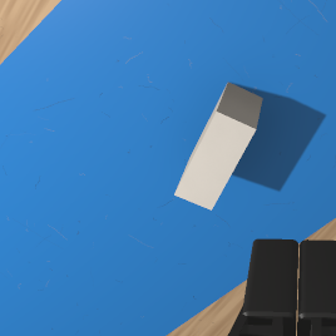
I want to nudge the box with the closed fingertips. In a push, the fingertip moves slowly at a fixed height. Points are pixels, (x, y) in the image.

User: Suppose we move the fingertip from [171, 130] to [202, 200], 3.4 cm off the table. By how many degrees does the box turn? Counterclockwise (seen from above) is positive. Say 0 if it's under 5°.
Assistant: 31
